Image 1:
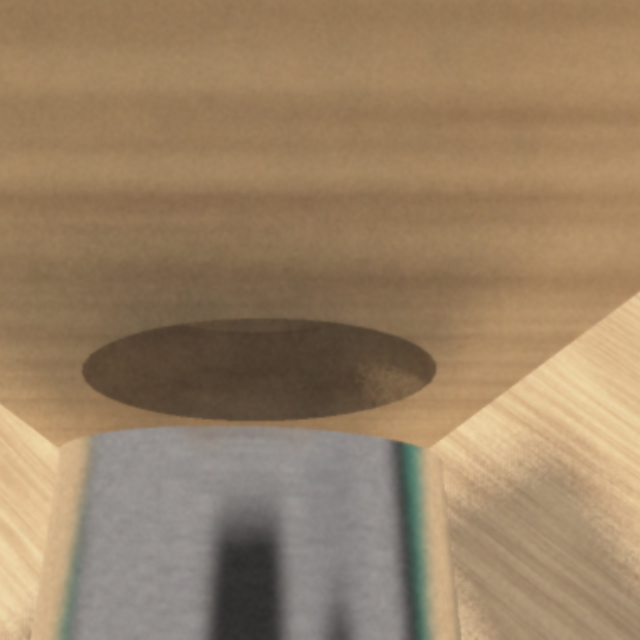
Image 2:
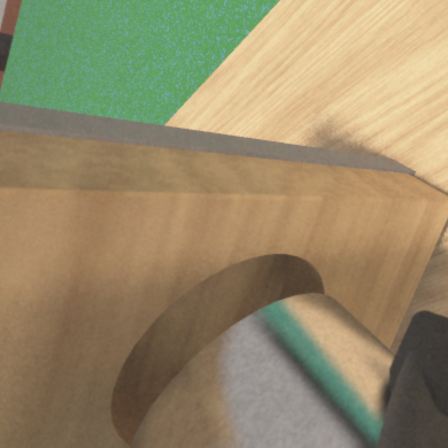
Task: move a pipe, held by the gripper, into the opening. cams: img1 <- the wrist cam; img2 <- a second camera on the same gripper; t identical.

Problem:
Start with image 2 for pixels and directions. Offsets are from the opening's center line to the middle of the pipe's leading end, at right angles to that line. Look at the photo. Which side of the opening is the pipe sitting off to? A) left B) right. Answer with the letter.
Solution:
A
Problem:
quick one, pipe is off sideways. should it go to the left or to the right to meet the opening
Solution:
to the right
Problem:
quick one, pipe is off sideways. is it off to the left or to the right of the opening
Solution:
to the left
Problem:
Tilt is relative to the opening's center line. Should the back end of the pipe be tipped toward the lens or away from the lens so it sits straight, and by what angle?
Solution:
Toward the lens, 2.0°
